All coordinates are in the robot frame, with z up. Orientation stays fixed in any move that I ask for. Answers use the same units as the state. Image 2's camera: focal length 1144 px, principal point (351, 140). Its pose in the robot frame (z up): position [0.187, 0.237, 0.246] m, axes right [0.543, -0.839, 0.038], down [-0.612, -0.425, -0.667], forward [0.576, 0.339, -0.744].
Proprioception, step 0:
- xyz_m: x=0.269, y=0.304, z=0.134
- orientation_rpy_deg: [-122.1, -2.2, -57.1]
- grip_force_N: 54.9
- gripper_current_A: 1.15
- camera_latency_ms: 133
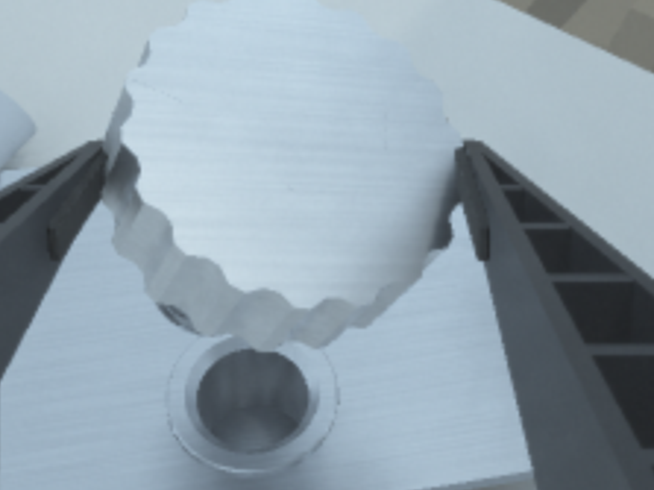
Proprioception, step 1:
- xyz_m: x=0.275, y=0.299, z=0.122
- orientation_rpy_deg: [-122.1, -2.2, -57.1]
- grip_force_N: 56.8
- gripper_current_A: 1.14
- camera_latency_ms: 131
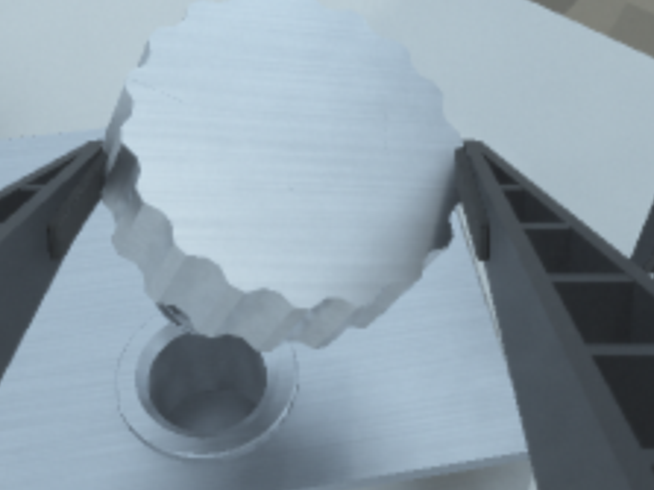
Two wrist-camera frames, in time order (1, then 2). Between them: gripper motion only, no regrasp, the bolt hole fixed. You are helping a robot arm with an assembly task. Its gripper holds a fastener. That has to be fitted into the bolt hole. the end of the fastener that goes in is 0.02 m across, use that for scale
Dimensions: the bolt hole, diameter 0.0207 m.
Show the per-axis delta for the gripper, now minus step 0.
x=0.006, y=-0.005, z=-0.012

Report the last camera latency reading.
131 ms
